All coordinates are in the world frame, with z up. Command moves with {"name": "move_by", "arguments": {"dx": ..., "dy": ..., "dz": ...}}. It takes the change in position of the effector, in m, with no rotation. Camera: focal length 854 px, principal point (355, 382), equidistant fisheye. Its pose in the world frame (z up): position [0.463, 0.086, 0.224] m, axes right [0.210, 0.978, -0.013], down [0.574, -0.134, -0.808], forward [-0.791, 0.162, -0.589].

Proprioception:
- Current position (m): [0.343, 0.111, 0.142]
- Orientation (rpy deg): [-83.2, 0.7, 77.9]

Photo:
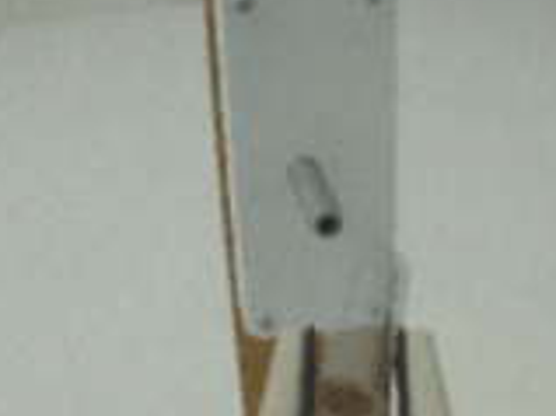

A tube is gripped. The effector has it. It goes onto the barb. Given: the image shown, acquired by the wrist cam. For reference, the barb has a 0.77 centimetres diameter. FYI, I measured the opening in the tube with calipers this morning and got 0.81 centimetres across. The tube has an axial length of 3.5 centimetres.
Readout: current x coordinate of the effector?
0.343
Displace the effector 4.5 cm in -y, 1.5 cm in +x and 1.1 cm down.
{"name": "move_by", "arguments": {"dx": 0.015, "dy": -0.045, "dz": -0.011}}
